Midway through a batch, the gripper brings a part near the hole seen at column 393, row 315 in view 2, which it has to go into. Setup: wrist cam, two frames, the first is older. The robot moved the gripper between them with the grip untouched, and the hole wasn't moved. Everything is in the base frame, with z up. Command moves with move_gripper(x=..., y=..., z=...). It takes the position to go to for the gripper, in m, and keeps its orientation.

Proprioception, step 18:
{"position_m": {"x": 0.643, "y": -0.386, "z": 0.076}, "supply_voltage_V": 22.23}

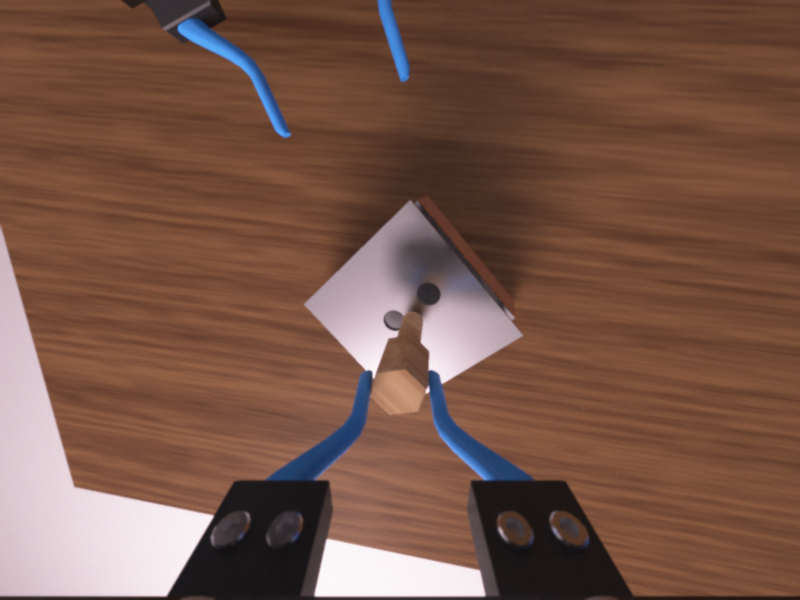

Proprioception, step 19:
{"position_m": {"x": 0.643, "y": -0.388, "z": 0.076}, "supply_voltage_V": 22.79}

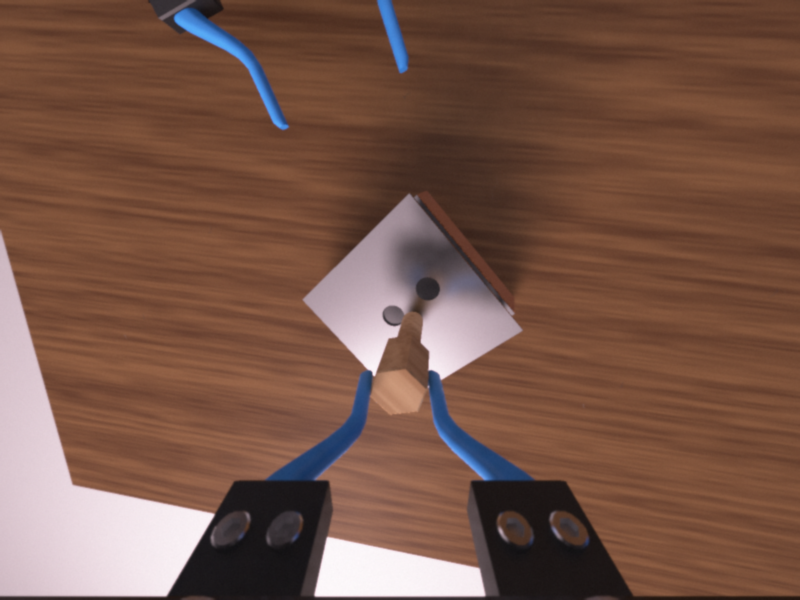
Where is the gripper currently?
{"x": 0.643, "y": -0.388, "z": 0.076}

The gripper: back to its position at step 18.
move_gripper(x=0.643, y=-0.386, z=0.076)

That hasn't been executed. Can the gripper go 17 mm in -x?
move_gripper(x=0.626, y=-0.388, z=0.076)
